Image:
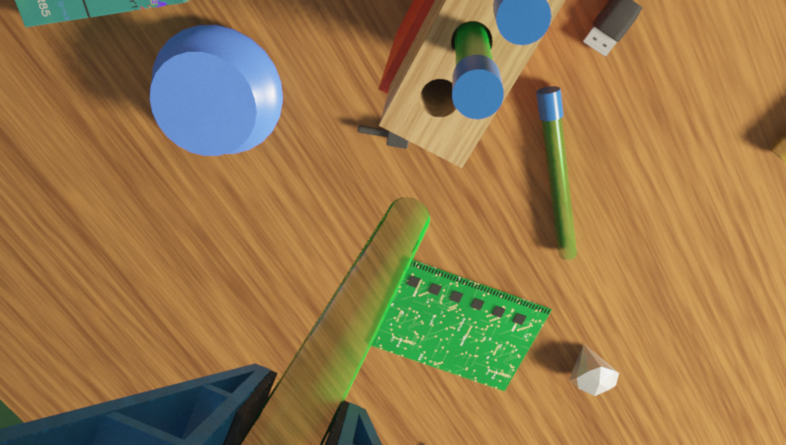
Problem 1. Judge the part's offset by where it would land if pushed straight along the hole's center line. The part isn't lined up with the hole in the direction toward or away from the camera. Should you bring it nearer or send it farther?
Nearer
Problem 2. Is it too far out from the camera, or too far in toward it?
Too far out from the camera, 6.3 mm.
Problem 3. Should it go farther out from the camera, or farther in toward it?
Farther in toward the camera, 6.3 mm.
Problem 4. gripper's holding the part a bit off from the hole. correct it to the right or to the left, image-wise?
to the right
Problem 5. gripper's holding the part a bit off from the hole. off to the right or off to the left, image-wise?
to the left
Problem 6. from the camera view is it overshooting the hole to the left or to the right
to the left
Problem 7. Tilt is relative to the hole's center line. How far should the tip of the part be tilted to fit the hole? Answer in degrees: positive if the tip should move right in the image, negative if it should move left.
-10°
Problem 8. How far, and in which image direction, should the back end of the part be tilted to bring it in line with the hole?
10° to the right
